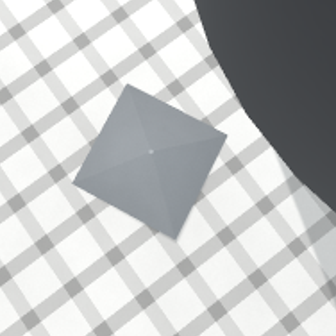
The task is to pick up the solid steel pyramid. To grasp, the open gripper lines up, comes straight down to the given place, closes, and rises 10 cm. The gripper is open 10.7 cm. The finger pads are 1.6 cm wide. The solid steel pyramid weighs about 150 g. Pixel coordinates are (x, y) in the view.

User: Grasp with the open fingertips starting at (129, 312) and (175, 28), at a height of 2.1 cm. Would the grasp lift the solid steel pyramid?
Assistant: No.
